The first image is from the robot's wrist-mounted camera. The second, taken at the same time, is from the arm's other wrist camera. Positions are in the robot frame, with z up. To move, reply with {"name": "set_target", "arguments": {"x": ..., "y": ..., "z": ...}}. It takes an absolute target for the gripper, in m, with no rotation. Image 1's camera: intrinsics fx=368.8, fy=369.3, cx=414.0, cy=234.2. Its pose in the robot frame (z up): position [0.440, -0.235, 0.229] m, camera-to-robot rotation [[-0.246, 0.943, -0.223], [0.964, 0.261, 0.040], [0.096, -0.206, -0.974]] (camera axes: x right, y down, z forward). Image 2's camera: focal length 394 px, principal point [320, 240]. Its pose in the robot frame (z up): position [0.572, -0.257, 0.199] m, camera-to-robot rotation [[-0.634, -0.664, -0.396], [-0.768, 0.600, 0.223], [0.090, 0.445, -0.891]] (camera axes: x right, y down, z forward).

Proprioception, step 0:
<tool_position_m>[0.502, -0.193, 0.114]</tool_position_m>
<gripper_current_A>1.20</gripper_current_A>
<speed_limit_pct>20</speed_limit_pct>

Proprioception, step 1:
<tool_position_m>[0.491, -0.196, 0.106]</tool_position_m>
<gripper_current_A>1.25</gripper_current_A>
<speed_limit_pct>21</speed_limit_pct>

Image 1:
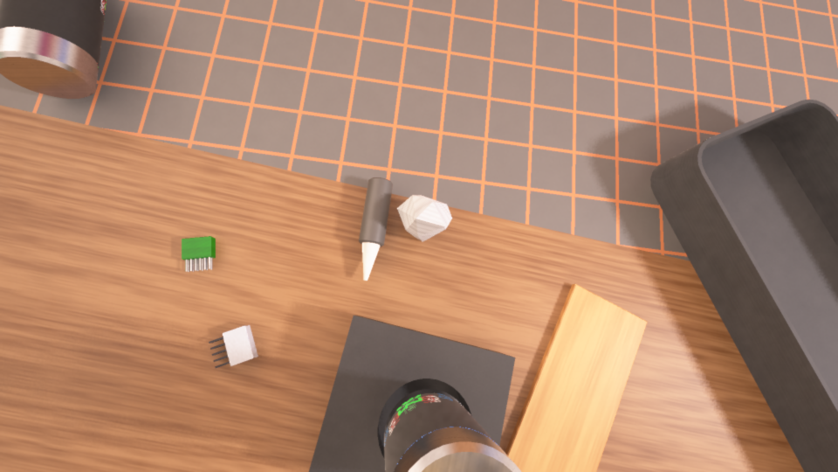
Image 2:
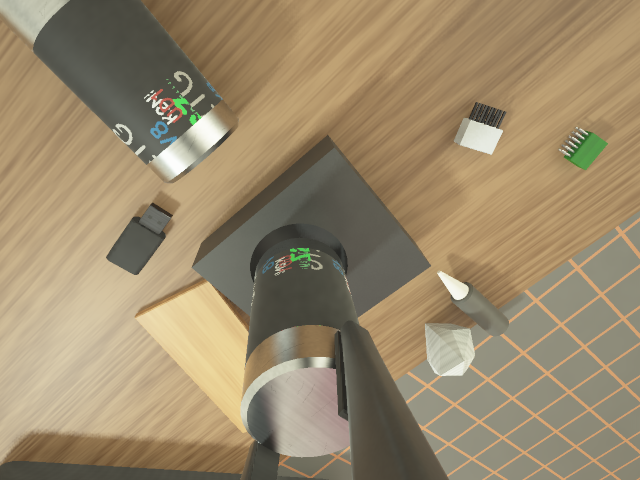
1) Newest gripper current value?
1.25 A

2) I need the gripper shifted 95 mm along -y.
{"name": "set_target", "arguments": {"x": 0.491, "y": -0.291, "z": 0.106}}

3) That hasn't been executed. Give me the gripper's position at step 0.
[0.502, -0.193, 0.114]
